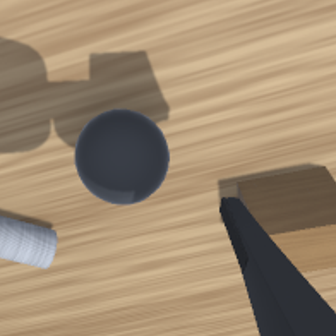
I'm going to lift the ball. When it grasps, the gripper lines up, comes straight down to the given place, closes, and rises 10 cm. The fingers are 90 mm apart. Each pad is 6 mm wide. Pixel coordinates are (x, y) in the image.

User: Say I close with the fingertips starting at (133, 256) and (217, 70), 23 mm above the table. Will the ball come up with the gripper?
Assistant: No.
